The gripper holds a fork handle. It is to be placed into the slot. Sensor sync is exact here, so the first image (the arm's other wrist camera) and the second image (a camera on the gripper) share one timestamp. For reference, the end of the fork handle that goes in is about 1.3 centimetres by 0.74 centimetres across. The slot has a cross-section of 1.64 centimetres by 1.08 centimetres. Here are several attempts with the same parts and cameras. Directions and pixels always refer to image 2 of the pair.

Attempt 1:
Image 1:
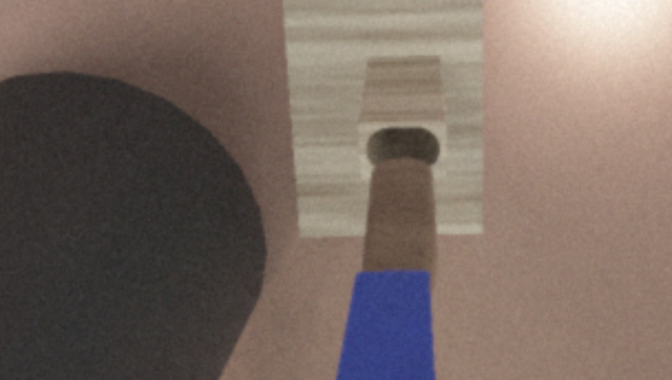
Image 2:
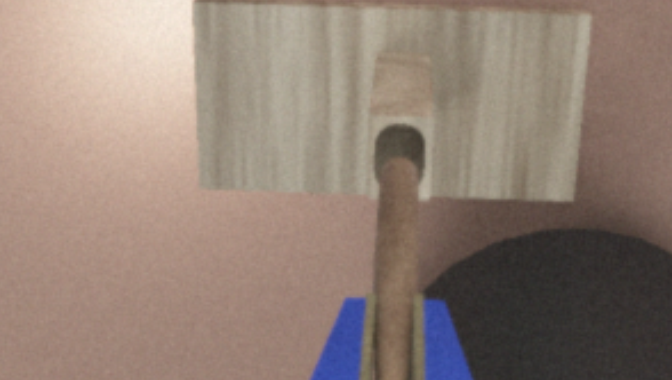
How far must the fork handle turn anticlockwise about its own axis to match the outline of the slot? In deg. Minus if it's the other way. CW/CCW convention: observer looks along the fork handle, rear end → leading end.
0
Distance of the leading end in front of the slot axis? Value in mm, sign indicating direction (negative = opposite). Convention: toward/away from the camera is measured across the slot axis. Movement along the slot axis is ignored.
0.0
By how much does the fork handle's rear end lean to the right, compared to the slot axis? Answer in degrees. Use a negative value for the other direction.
0
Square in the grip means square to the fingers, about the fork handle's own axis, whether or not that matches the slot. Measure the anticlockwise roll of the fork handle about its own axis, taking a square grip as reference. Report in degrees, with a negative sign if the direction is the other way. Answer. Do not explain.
0
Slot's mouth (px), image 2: (399, 158)
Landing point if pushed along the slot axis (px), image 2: (399, 158)
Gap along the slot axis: 8.8 mm

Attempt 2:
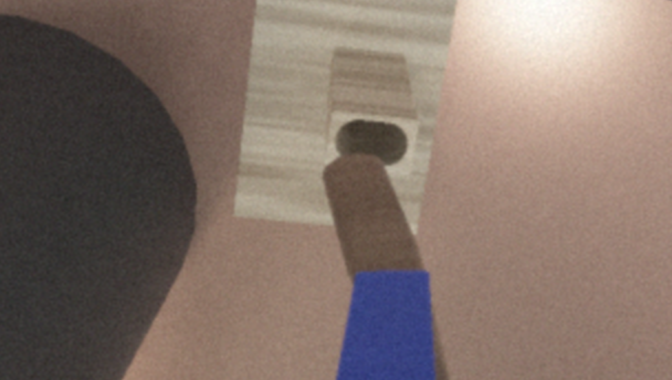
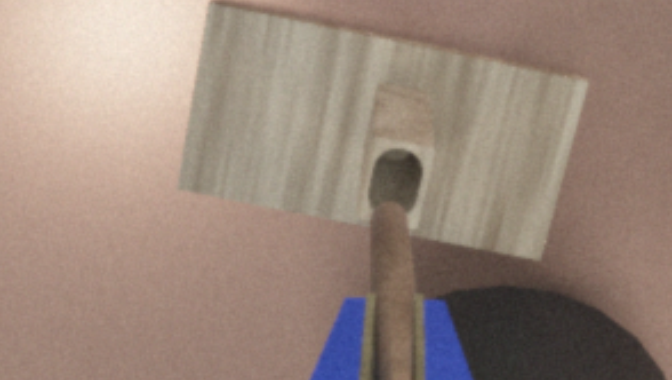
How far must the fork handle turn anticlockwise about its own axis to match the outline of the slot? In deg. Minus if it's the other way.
-12
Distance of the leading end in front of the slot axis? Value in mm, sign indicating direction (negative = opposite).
-4.8
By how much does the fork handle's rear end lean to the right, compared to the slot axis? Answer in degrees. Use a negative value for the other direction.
+1
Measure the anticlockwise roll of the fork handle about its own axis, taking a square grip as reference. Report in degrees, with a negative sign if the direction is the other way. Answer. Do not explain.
+2
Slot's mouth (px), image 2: (395, 183)
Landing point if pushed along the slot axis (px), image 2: (389, 204)
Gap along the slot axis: 11.7 mm
